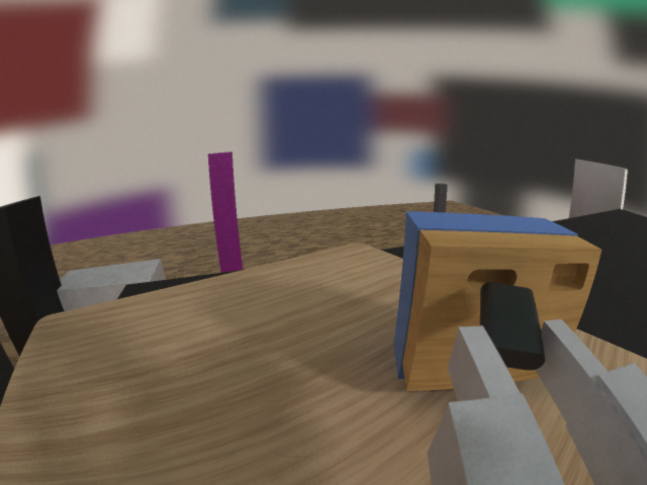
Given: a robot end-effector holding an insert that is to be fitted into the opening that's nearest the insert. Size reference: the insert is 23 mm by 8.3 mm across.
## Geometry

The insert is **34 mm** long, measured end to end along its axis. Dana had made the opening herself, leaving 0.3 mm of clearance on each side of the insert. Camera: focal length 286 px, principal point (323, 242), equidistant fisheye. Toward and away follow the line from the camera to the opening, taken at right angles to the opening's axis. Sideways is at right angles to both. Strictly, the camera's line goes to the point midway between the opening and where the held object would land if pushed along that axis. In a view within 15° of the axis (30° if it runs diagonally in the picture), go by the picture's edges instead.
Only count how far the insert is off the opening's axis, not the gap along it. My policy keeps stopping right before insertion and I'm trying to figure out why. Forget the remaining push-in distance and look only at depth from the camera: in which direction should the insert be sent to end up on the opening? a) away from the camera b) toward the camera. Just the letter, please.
b
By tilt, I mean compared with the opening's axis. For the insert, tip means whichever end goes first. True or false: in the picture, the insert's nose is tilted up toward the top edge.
True
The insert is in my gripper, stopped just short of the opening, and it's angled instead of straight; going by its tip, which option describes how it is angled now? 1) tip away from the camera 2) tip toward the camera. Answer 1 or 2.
1
